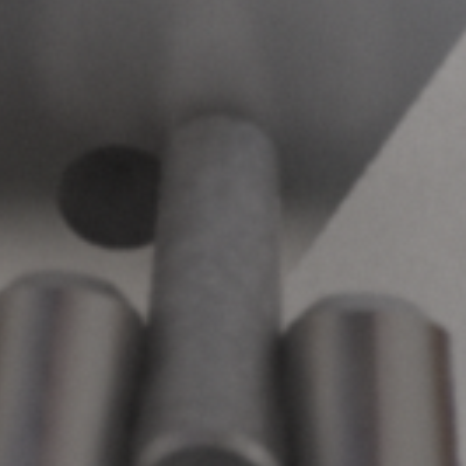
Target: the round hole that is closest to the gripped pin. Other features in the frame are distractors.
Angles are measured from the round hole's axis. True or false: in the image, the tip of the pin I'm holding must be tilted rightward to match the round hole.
False

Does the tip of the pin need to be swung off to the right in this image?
No.

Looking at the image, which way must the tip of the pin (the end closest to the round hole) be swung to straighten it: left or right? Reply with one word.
left

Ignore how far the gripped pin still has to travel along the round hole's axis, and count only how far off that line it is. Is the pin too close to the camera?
Yes.

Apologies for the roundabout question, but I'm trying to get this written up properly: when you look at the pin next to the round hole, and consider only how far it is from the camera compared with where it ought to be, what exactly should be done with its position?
Move it farther from the camera

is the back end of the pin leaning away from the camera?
yes

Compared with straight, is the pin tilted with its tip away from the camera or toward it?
It's tilted with its tip toward the camera.

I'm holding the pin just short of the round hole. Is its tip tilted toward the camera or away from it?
Toward the camera.

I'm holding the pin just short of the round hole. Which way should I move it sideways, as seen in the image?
Left.

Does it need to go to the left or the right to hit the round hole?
left

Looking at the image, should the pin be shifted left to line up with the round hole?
Yes
